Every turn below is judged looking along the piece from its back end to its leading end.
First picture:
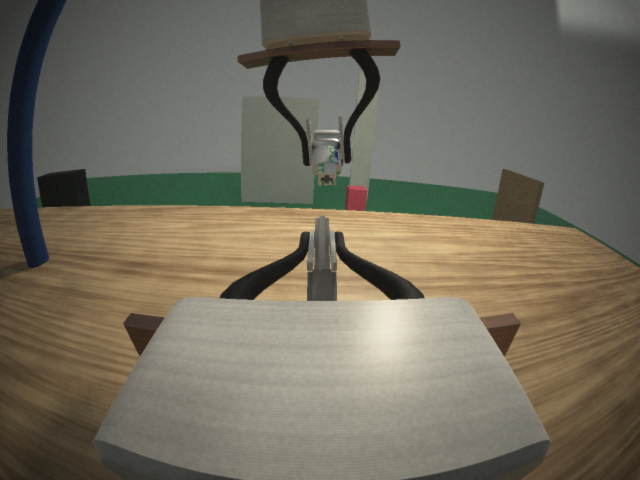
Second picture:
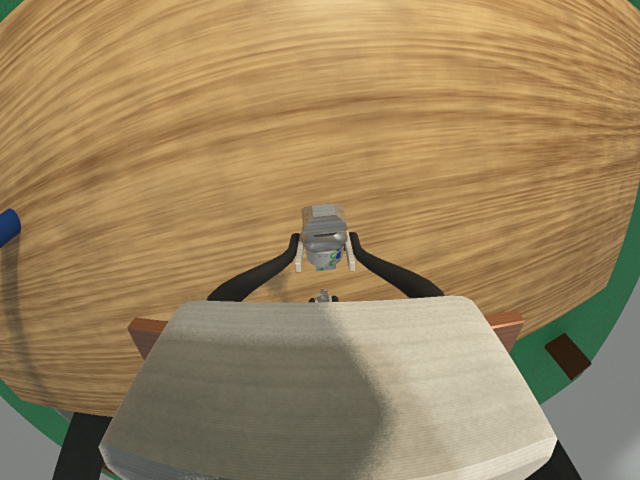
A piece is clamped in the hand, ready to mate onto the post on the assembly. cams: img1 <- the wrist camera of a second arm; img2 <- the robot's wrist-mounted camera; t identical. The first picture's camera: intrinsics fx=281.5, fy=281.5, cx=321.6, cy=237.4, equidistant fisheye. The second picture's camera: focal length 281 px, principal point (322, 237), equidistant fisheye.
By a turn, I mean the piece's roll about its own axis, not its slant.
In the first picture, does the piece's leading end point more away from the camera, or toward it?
toward
